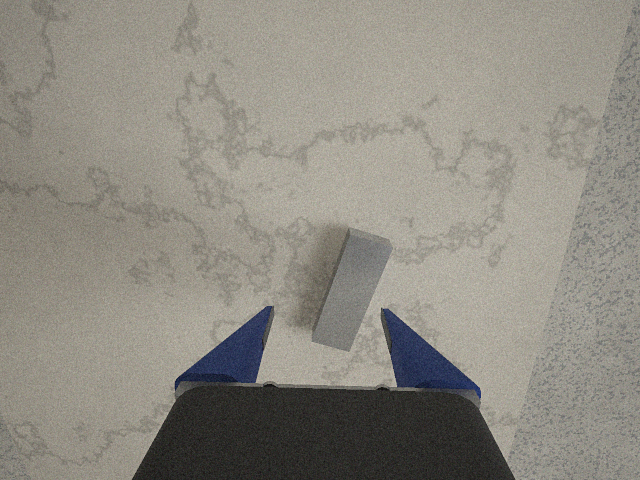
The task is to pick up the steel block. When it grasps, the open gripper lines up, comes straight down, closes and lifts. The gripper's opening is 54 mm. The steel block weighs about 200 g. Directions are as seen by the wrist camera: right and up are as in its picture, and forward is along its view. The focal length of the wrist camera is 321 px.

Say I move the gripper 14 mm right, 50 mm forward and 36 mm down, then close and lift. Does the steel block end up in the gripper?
No.

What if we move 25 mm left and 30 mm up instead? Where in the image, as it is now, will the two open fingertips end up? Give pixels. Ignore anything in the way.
(225, 251) and (331, 253)

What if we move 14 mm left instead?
(247, 310) and (353, 312)

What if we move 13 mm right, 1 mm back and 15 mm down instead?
(300, 339) and (407, 342)

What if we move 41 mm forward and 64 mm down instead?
(283, 397) and (368, 400)

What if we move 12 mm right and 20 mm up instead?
(297, 270) and (403, 272)

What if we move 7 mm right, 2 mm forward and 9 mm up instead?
(287, 292) and (392, 294)
